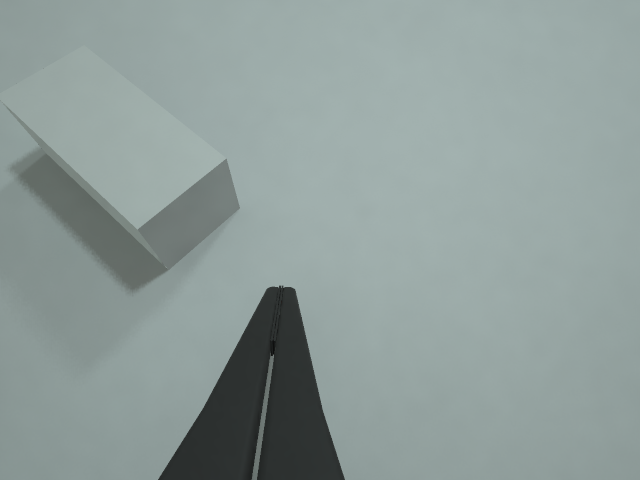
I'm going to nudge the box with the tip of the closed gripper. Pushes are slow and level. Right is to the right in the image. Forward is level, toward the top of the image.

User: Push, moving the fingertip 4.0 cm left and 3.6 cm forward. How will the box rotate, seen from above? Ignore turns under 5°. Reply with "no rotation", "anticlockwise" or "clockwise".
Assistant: no rotation
